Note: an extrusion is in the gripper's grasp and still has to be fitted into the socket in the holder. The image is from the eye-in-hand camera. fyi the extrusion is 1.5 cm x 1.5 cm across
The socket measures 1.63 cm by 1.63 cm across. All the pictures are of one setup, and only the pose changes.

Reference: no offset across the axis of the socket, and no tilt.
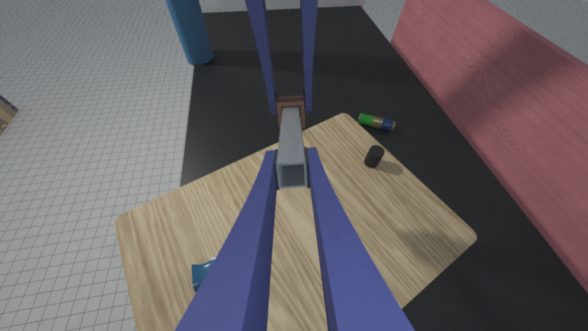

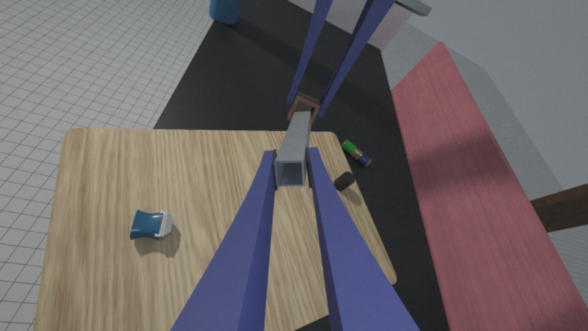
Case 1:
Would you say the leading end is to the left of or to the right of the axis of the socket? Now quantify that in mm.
Left, 0.9 mm

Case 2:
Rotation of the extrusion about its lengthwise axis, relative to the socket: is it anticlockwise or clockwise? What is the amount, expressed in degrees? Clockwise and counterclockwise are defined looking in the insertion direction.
Anticlockwise, 25.3 degrees

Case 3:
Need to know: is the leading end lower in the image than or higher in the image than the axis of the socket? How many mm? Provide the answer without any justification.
Lower, 3.0 mm

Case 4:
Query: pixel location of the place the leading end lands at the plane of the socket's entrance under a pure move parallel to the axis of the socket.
(302, 116)

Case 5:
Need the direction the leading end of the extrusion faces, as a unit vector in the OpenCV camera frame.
[0.10, -0.44, 0.89]

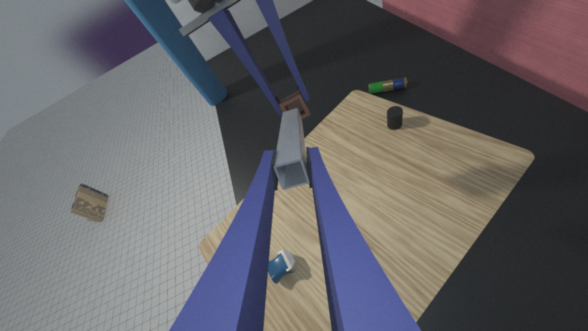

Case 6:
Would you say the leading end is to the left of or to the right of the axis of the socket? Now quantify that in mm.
Left, 2.5 mm

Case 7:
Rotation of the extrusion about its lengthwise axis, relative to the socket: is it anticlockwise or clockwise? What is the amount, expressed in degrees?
Clockwise, 10.5 degrees

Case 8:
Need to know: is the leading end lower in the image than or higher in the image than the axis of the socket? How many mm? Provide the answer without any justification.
Higher, 1.6 mm

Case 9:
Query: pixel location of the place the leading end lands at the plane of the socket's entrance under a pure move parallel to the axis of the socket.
(292, 108)

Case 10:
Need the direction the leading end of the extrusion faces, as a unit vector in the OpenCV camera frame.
[0.00, -0.46, 0.89]

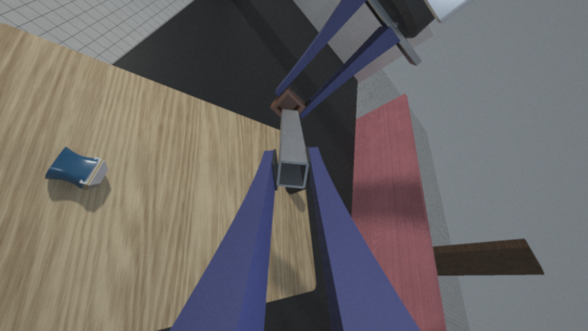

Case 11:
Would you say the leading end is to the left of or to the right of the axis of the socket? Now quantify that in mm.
Right, 0.7 mm

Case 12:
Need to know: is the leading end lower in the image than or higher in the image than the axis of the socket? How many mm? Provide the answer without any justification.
Lower, 5.1 mm

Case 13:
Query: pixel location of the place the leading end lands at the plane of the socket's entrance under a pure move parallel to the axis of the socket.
(288, 112)

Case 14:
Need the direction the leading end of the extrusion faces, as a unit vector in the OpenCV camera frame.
[-0.03, -0.45, 0.89]

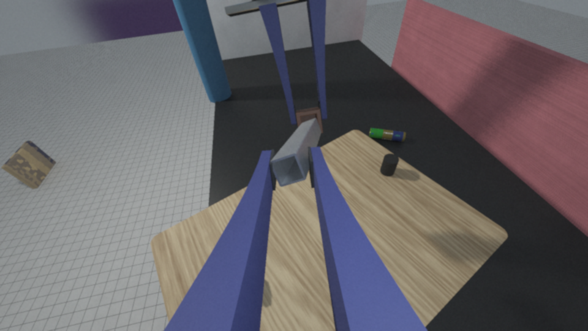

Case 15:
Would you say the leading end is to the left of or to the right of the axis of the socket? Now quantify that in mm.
0.0 mm

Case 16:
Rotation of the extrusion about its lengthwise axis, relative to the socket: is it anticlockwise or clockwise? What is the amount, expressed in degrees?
Anticlockwise, 12.4 degrees

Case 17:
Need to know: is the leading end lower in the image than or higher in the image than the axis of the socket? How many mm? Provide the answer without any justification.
0.0 mm

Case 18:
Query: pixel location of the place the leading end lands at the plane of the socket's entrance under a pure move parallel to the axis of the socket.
(309, 123)

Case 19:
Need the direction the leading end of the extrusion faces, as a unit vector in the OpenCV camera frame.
[0.18, -0.35, 0.92]
